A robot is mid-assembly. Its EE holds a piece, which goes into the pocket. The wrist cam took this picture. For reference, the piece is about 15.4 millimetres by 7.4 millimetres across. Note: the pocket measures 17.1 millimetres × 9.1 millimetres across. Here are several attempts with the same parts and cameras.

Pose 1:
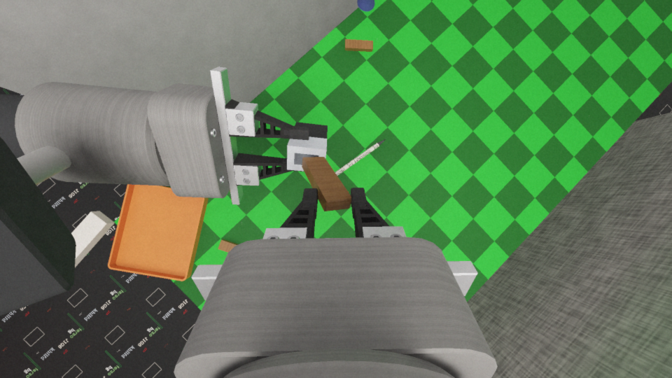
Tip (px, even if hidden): (312, 161)

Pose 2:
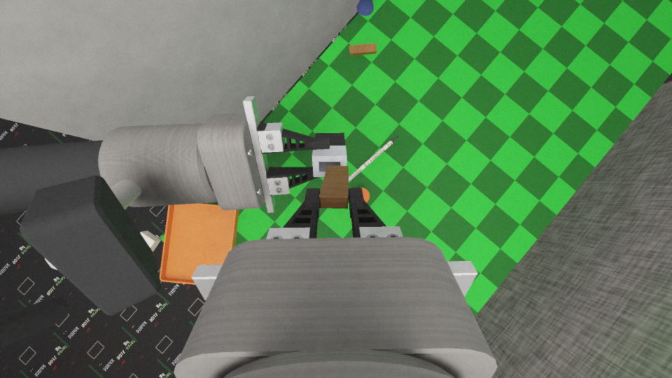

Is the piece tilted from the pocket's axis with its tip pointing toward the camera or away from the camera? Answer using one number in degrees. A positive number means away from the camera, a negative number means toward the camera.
9
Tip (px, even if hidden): (337, 170)

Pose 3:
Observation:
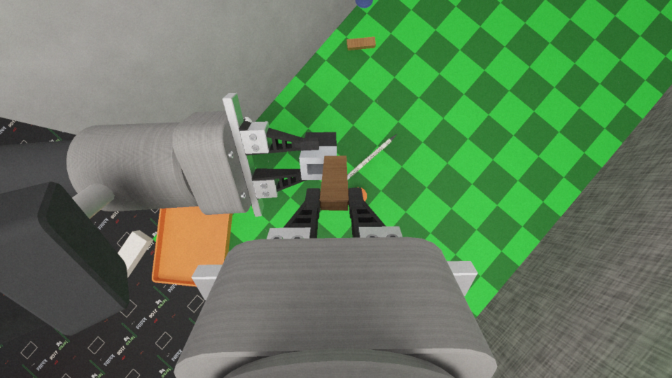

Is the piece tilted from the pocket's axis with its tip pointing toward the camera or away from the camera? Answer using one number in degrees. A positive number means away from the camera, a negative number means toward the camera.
-2
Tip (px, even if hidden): (335, 159)

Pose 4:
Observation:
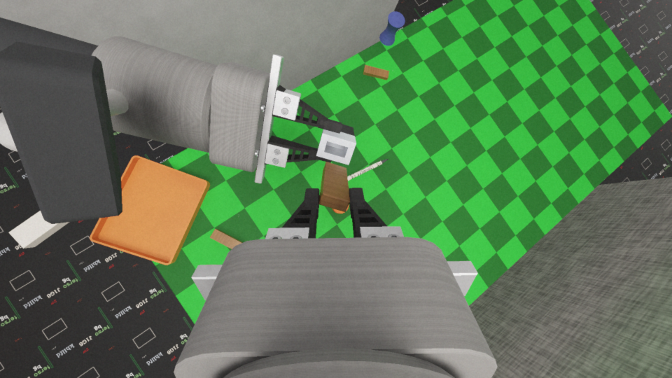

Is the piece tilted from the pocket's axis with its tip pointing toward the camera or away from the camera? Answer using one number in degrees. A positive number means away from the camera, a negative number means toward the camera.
2
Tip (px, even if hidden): (334, 168)

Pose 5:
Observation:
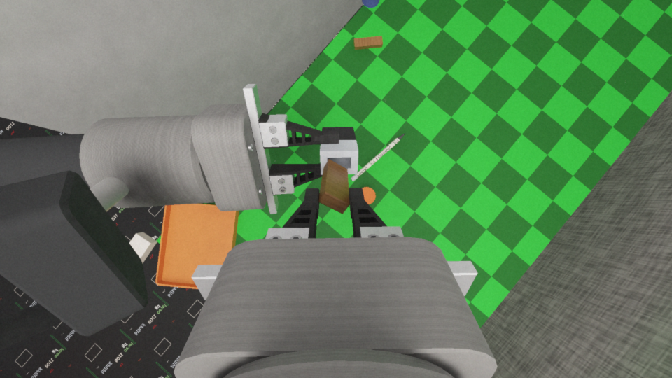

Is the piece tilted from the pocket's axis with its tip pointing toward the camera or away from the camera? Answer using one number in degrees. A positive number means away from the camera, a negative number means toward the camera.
7
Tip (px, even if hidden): (335, 167)

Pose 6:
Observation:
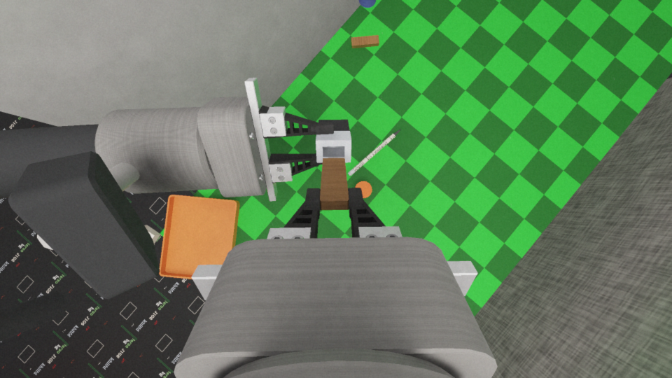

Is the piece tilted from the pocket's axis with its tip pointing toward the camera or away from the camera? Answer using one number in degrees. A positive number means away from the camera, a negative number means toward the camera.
0
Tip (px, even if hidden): (333, 162)
